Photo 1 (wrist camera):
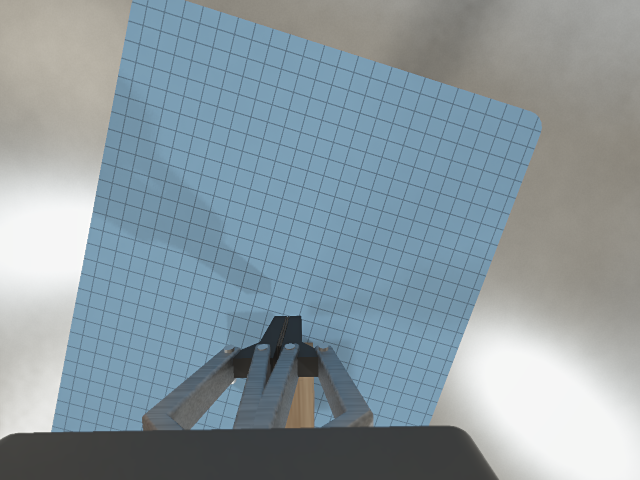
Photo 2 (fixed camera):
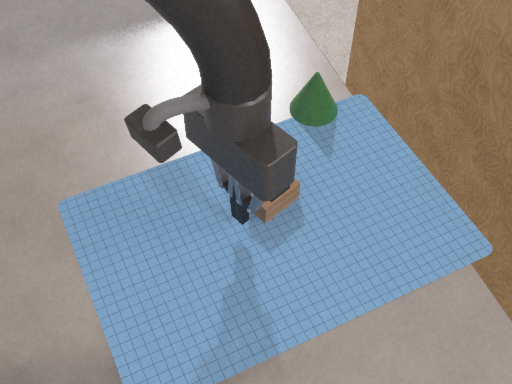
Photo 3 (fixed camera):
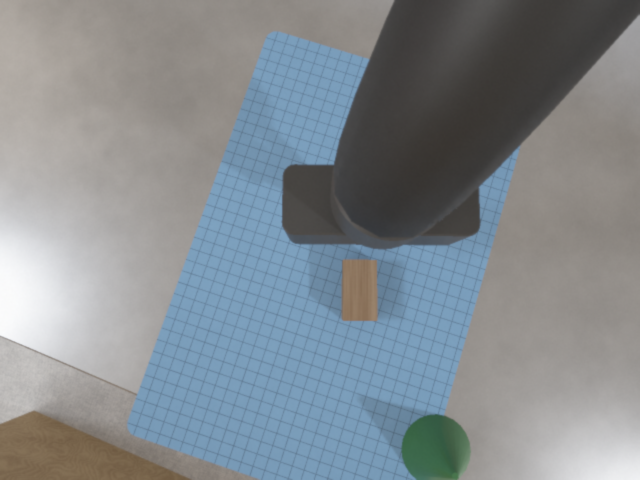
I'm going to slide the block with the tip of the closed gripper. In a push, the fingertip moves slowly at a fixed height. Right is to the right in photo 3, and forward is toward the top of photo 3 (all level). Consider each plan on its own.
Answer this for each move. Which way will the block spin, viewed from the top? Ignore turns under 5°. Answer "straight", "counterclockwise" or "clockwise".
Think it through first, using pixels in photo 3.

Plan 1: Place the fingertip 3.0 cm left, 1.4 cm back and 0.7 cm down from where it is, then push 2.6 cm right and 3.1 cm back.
Center of mass: (358, 290)
Path: (325, 250) to (354, 286)
The line of the push goes through the center of mass.
The fingertip meets that side 50° from head-on, so it slides along it, and the force ends up left of the center of mass.
That turns it clockwise.
Answer: clockwise

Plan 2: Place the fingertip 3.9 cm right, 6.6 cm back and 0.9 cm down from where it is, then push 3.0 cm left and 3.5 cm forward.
Center of mass: (358, 290)
Path: (404, 311) to (369, 270)
Looking along the push, its line passes 1.9 cm right of the center of mass.
Pushing on the right turns it counterclockwise.
Answer: counterclockwise

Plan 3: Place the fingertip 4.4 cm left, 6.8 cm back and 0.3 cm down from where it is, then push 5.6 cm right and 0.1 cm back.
Center of mass: (358, 290)
Path: (309, 313) to (375, 314)
Looking along the push, its line passes 2.0 cm right of the center of mass.
Pushing on the right turns it counterclockwise.
Answer: counterclockwise

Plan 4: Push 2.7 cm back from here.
Center of mass: (358, 290)
Path: (359, 234) to (359, 265)
The line of the push goes through the center of mass.
That leaves almost no lever to turn it.
Answer: straight

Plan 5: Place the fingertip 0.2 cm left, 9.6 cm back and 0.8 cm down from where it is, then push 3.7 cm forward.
Center of mass: (358, 290)
Path: (358, 345) to (358, 302)
Looking along the push, its line passes 0.1 cm left of the center of mass.
That leaves almost no lever to turn it.
Answer: straight
